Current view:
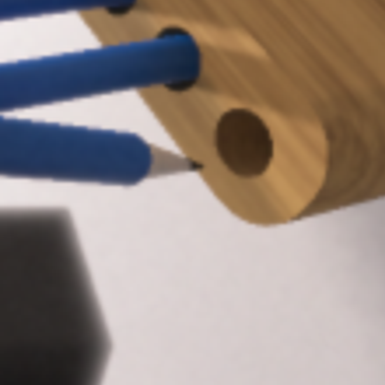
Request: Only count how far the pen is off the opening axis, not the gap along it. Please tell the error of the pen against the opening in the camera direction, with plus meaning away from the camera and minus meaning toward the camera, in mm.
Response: -1.9 mm

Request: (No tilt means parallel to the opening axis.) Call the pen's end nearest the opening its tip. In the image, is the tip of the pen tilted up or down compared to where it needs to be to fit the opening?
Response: down

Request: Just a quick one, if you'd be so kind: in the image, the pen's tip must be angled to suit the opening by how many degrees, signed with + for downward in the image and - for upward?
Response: -11°

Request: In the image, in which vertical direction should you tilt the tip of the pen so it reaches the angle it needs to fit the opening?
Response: Up

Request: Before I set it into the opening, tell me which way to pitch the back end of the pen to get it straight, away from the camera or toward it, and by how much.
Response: Away from the camera by 15°

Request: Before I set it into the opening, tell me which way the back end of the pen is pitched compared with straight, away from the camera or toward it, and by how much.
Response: Toward the camera by 15°

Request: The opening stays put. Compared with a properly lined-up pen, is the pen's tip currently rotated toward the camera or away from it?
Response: The tip is rotated 15° away from the camera.

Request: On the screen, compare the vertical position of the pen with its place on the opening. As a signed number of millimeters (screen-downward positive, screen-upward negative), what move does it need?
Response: -2.5 mm

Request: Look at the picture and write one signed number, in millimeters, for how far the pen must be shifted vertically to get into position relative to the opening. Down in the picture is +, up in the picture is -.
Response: -2.5 mm
